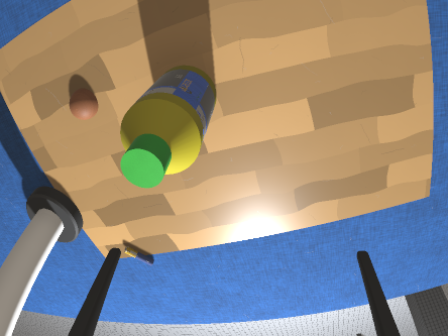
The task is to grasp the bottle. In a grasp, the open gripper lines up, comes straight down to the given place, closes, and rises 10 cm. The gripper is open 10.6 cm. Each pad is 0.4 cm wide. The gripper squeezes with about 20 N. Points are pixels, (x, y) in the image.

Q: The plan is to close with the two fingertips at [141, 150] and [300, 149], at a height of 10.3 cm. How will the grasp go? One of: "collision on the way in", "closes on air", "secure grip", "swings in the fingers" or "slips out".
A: collision on the way in
